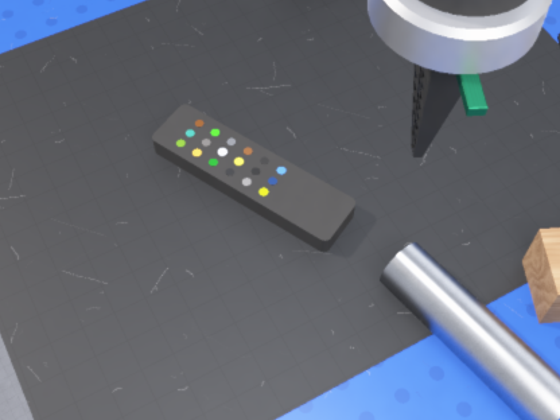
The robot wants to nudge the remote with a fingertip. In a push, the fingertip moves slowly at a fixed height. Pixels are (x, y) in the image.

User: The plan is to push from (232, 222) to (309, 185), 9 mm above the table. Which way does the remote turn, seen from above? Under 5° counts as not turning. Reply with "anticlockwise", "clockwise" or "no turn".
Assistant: anticlockwise

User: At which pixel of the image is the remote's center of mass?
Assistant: (251, 175)

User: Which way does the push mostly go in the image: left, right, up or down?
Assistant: right
